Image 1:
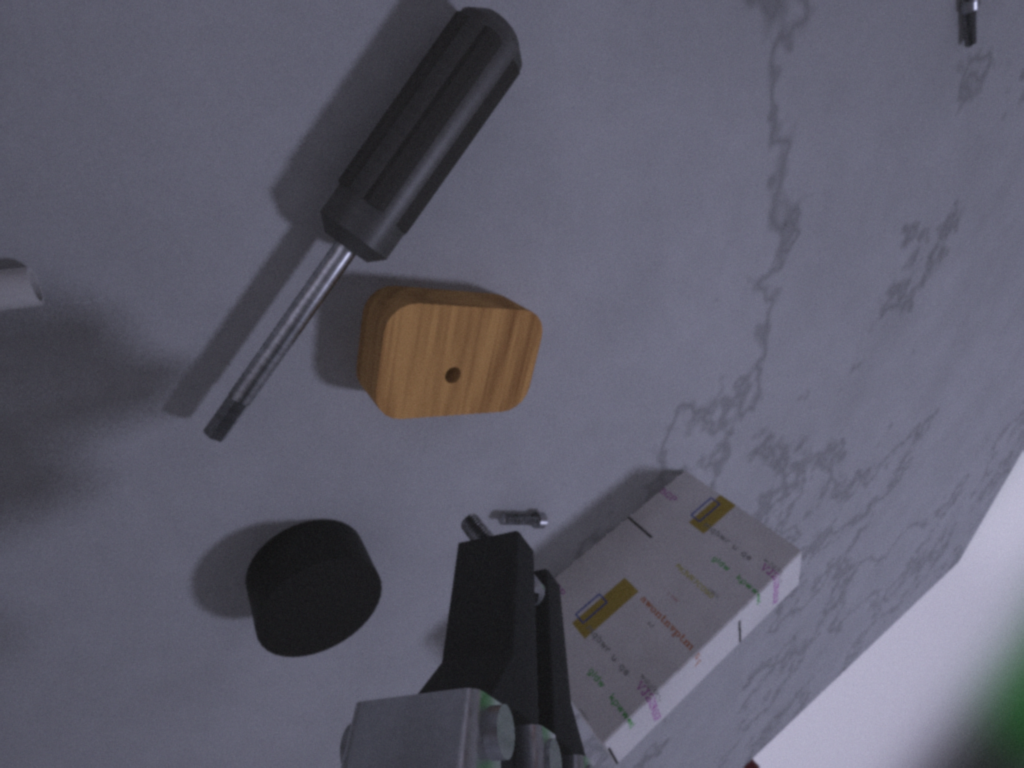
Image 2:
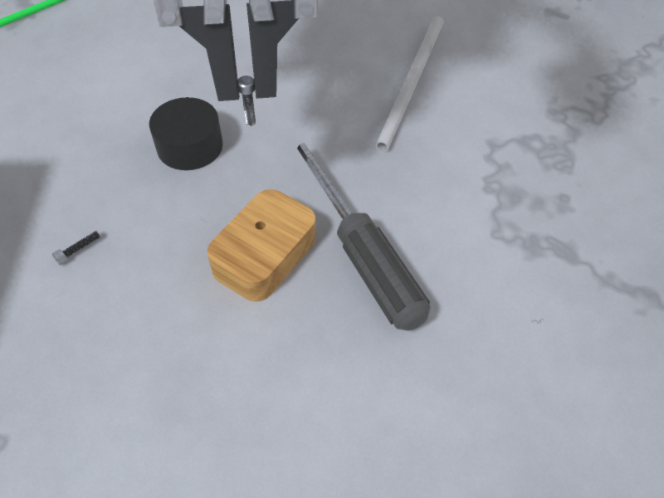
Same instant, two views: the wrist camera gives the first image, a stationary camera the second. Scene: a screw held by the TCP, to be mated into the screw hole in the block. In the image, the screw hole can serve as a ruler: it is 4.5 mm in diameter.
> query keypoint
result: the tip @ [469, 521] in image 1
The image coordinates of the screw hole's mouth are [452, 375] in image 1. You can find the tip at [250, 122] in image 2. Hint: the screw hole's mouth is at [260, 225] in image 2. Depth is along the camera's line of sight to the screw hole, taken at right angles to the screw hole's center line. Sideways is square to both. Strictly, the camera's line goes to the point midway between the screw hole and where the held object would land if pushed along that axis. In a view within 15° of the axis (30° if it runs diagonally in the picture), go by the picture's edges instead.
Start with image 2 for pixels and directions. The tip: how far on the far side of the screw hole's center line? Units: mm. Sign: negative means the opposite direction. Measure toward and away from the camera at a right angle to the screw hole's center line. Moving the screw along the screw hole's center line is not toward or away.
19.0
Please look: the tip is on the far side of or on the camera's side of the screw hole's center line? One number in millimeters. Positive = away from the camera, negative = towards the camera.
19.0
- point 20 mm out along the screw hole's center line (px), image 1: [492, 410]
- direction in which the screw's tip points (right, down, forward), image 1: [-0.53, -0.41, 0.74]
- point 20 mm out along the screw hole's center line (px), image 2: [256, 195]
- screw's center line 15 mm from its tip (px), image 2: [247, 92]
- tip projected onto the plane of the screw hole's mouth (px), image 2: [258, 191]
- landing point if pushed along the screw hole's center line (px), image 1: [392, 421]
